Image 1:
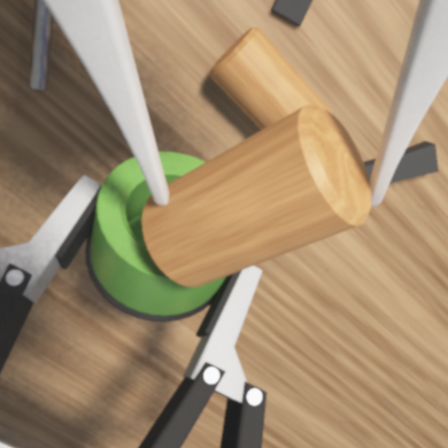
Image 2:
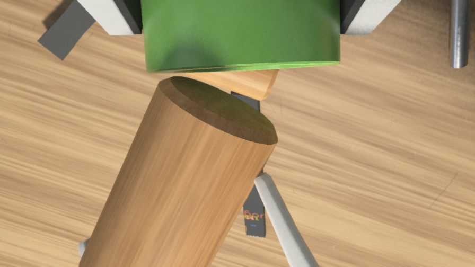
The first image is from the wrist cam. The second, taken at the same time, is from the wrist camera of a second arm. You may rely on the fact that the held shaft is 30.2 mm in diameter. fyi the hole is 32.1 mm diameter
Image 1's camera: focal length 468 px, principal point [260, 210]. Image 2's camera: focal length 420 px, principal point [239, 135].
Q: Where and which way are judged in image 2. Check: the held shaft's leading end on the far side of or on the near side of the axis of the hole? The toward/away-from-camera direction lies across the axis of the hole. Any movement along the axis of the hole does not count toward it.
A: near side
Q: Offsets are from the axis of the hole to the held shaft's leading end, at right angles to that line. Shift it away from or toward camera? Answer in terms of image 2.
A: Away
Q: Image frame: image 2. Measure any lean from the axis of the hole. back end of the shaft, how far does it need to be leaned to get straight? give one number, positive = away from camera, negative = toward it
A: -10°
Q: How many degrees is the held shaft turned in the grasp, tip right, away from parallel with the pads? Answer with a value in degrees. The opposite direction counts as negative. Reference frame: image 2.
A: 52
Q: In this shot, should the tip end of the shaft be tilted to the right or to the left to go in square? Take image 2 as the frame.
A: It should be tilted to the left.
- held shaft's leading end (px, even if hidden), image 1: [179, 237]
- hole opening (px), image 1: [178, 210]
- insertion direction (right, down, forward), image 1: [-0.35, 0.55, 0.76]
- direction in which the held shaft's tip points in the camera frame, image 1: [-0.78, 0.35, 0.52]
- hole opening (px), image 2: [243, 68]
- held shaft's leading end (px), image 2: [223, 102]
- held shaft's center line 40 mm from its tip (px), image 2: [155, 241]
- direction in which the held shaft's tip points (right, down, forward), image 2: [0.44, -0.86, -0.26]
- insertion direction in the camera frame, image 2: [-0.05, -0.99, -0.13]
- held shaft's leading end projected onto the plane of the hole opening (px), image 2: [221, 68]
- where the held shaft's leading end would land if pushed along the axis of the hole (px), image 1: [173, 250]
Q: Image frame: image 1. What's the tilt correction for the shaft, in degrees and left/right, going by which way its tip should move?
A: 30° right
